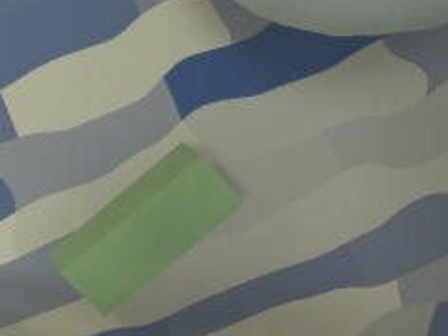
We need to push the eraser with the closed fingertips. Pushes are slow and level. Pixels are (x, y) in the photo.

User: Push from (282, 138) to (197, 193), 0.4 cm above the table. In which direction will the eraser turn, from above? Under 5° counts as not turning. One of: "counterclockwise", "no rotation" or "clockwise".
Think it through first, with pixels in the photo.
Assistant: In the photo, it goes mostly left.
The center of mass is at (143, 229).
The push's line passes through the center of mass.
Pushing left, through the center of mass, slides it with almost no turn.
Answer: no rotation
